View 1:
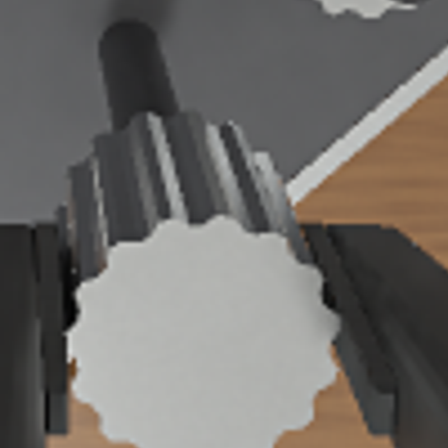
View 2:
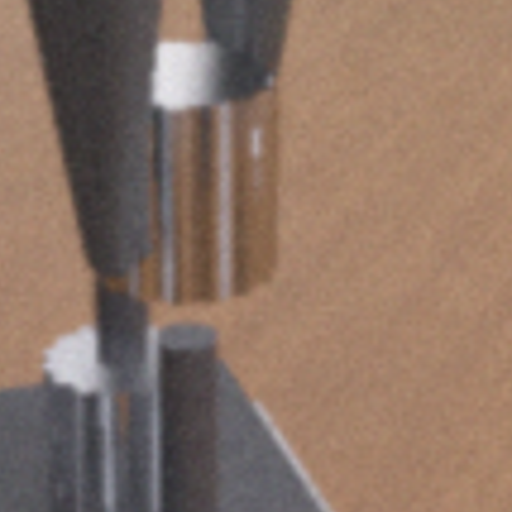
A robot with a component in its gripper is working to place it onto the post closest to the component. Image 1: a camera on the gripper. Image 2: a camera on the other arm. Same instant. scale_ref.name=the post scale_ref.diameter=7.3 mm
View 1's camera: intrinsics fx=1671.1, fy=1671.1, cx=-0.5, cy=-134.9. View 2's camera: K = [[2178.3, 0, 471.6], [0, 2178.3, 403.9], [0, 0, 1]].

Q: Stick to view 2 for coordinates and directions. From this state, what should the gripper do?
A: It's lined up and straight, so push it straight on.
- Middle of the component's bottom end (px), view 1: (171, 220)
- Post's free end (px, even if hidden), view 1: (162, 182)
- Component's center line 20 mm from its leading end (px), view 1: (197, 324)
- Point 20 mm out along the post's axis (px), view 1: (185, 274)
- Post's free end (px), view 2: (186, 335)
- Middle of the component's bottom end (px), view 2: (186, 266)
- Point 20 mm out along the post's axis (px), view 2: (185, 176)
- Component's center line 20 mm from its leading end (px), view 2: (184, 102)
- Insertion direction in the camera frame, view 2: [-0.05, 0.88, 0.47]
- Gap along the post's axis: 8.9 mm
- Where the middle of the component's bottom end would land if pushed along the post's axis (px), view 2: (186, 335)
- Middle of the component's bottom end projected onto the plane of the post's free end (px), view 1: (162, 182)
